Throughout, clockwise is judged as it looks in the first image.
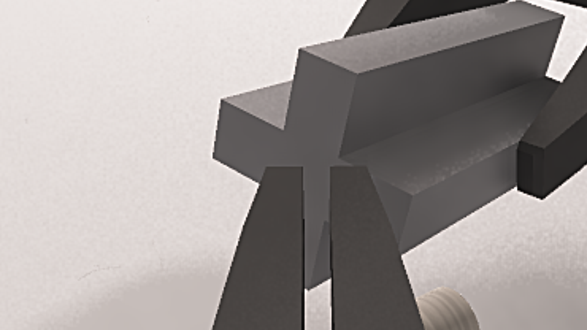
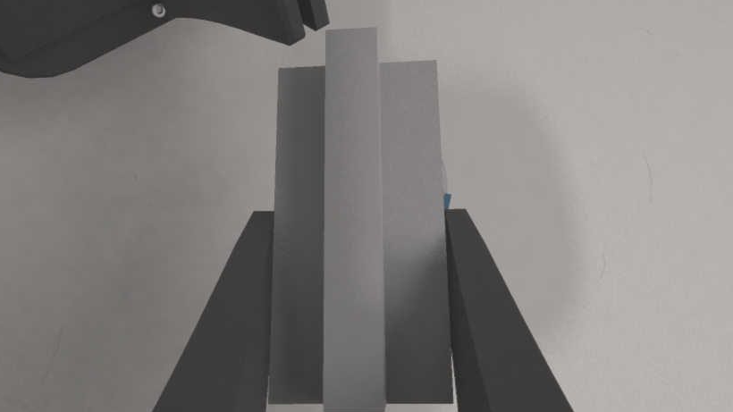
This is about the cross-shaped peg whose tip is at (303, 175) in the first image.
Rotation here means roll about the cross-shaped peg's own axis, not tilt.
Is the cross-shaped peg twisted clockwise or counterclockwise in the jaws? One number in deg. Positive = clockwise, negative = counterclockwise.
4
